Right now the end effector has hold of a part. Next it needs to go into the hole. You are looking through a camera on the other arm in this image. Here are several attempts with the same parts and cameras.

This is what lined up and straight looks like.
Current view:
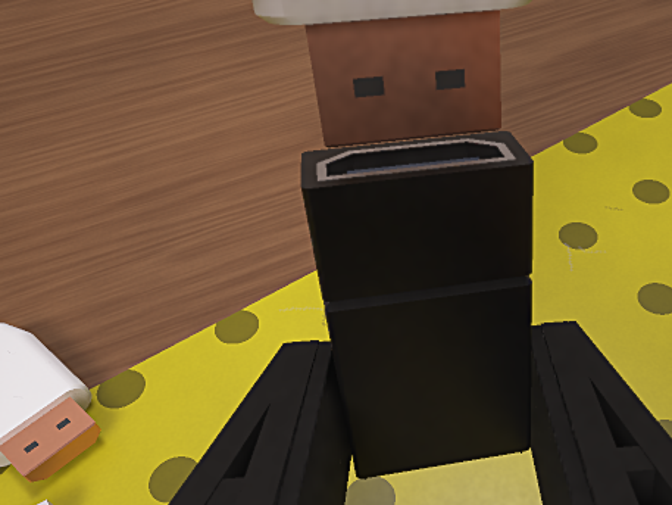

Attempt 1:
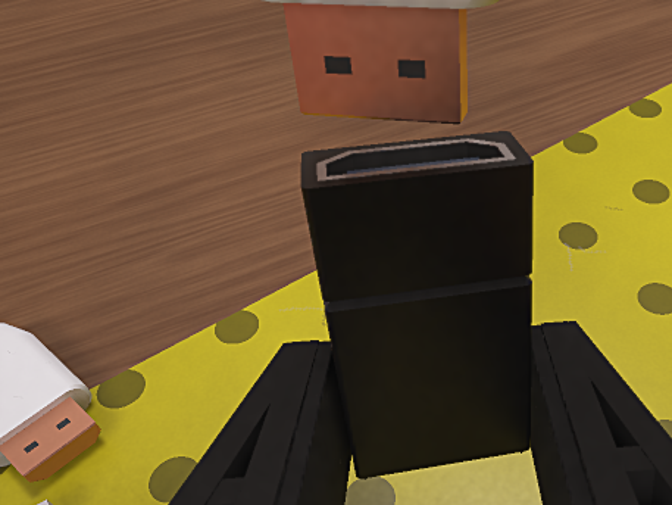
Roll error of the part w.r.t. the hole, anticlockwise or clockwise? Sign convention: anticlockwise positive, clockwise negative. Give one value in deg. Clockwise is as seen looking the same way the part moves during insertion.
-23
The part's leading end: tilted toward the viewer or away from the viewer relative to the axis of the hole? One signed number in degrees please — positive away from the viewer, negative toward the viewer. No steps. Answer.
3
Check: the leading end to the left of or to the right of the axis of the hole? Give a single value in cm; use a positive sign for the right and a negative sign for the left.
-0.18
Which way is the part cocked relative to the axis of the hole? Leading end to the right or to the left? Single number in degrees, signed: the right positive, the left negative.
-1
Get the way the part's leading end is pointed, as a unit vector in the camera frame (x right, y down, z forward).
[0.01, 0.79, 0.61]
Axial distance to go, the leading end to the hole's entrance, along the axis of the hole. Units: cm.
0.26 cm

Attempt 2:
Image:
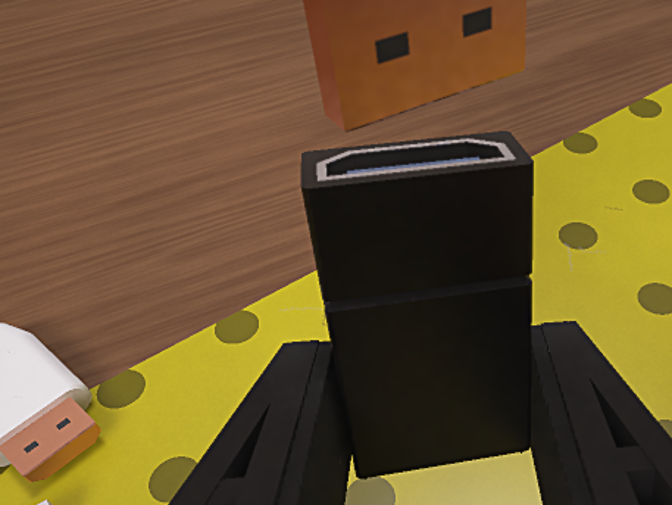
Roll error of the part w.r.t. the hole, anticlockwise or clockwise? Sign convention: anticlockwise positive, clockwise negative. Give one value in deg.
23
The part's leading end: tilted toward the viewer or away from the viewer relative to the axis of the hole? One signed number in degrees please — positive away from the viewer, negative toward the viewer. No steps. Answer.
11
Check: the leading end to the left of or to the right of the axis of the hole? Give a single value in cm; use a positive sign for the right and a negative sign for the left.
0.11
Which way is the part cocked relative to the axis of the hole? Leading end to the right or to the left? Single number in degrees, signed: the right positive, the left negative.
1
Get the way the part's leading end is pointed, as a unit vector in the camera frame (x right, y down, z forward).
[0.03, 0.70, 0.72]
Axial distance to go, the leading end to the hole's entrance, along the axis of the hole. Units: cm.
0.73 cm
